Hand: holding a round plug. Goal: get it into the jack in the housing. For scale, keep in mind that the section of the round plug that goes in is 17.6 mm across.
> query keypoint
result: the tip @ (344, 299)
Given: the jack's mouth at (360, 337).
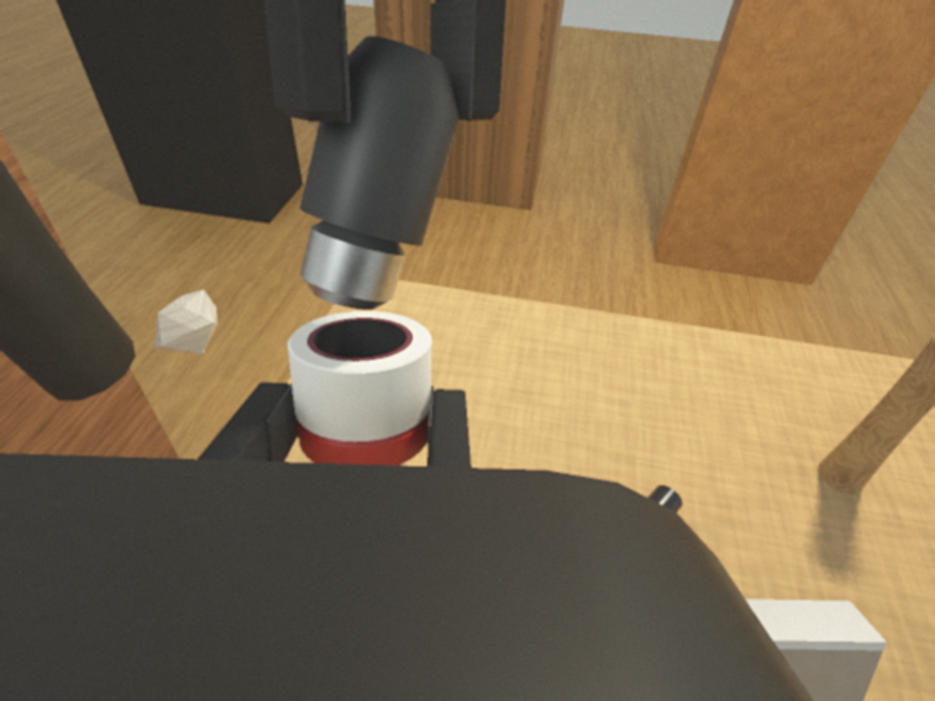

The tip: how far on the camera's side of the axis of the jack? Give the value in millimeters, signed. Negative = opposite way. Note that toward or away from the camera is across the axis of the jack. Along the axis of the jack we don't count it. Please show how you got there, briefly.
Tip at (344, 299), jack at (360, 337)
Gap along the axis ≈ 8.6 mm
Pushed straight in, it lands at (346, 340)
Its miss has a component of 2.0 px toward the camera
Scale that way ≈ 2.15 px/mm
Offset = 2.0 / 2.15 = 0.9 mm
Final answer: 0.9
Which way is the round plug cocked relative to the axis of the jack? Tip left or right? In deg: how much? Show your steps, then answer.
Tip at (344, 299)
30 mm back along its center line: (385, 137)
If it were straight, that would be at (333, 128)
The difference has a component of 52.5 px right
At about 5.97 px/mm, that's 52.5 / 5.97 = 8.8 mm
Its rear end leans asin(8.8 / 30) = 17° that way, so its tip points left
Final answer: Left, 17°
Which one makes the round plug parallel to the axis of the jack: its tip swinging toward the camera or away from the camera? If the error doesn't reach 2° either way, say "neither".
Away
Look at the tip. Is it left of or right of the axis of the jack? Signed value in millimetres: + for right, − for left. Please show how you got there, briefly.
Tip at (344, 299), jack at (360, 337)
Gap along the axis ≈ 8.6 mm
Pushed straight in, it lands at (346, 340)
Its miss has a component of 14.4 px left
Scale that way ≈ 5.18 px/mm
Offset = 14.4 / 5.18 = 2.8 mm
Final answer: -2.8
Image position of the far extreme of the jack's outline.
(359, 319)
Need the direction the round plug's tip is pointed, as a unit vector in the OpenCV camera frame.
[-0.30, 0.92, 0.25]
